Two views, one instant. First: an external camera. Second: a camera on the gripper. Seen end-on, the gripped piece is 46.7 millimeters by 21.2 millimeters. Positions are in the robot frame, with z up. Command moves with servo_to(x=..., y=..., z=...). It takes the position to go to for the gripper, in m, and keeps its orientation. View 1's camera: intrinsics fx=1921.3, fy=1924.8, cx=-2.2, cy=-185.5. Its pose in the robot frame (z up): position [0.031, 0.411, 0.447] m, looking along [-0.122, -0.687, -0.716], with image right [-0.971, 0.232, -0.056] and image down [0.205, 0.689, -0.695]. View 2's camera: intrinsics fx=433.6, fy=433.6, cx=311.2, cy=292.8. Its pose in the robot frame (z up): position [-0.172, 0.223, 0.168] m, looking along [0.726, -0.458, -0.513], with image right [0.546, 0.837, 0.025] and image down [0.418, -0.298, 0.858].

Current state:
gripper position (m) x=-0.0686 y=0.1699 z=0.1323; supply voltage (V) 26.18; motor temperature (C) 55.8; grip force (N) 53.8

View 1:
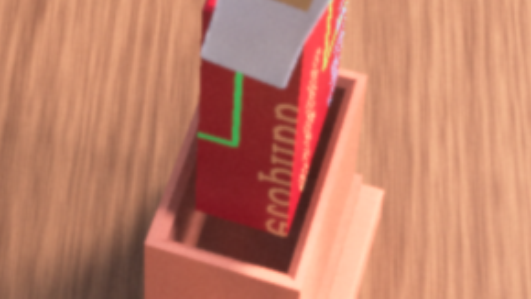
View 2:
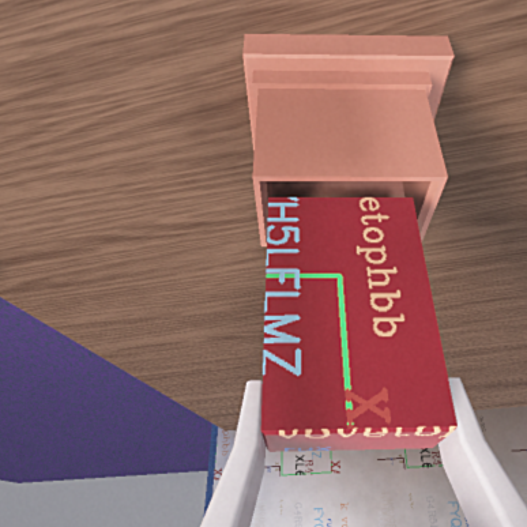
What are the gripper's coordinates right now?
x=-0.0686 y=0.1699 z=0.1323

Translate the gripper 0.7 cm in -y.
servo_to(x=-0.0686, y=0.1629, z=0.1323)

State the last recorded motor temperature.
55.8 C

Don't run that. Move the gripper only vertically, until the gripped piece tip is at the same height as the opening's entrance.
servo_to(x=-0.0686, y=0.1699, z=0.1302)
